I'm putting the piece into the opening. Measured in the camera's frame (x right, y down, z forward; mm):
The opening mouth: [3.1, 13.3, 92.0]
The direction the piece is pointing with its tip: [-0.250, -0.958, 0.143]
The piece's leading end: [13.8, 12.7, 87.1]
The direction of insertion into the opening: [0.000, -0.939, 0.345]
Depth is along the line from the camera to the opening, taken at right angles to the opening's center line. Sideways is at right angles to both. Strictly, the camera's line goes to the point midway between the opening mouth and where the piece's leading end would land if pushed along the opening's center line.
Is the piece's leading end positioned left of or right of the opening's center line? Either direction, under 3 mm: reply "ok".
Right
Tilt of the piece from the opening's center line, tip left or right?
Left
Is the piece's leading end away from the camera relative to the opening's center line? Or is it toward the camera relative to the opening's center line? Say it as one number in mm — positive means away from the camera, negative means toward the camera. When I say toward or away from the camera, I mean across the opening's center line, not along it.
-3.8
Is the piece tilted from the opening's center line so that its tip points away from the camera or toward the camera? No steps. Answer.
Toward
